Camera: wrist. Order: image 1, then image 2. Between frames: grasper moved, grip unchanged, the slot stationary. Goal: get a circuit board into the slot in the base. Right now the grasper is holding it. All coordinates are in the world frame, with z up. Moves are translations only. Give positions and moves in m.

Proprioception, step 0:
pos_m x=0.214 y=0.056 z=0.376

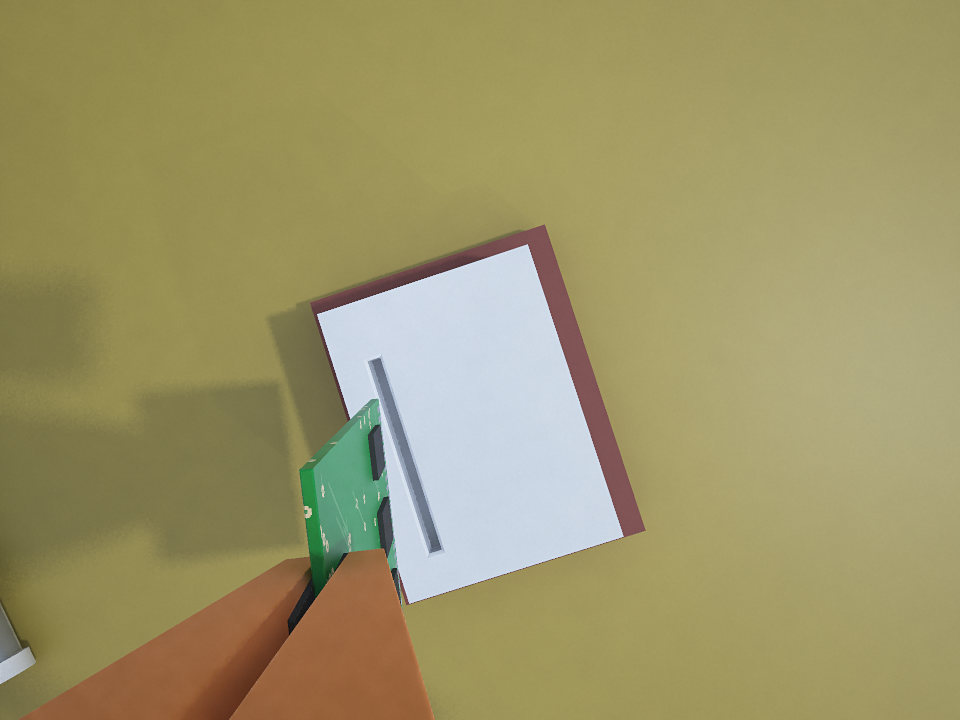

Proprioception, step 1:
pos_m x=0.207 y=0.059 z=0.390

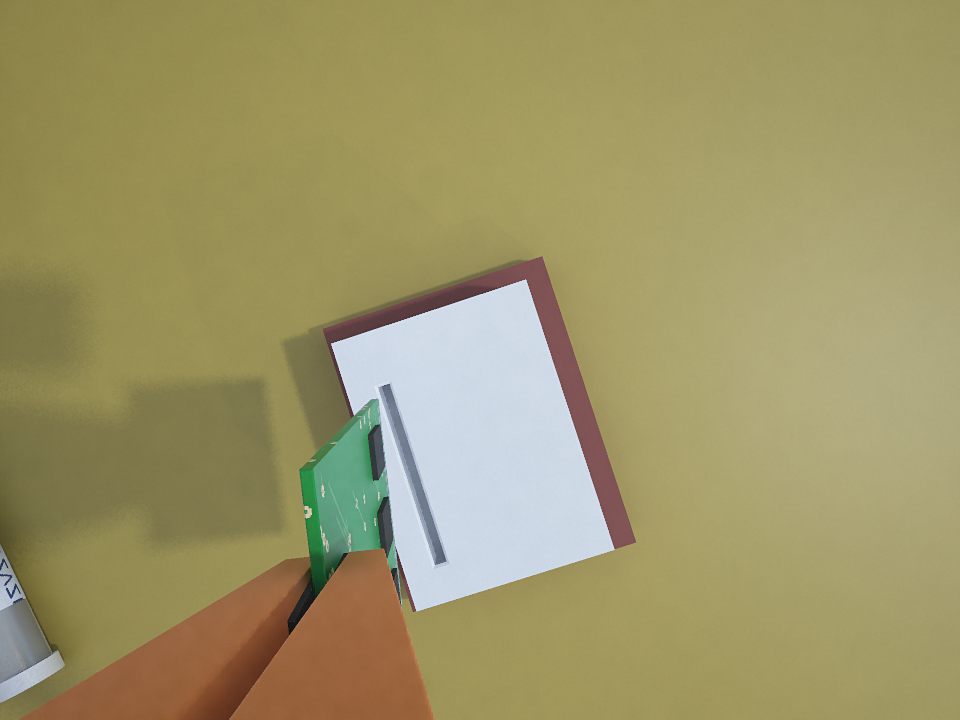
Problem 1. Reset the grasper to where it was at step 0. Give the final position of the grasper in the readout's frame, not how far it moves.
x=0.214 y=0.056 z=0.376
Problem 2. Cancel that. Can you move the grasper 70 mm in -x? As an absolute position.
x=0.137 y=0.059 z=0.390
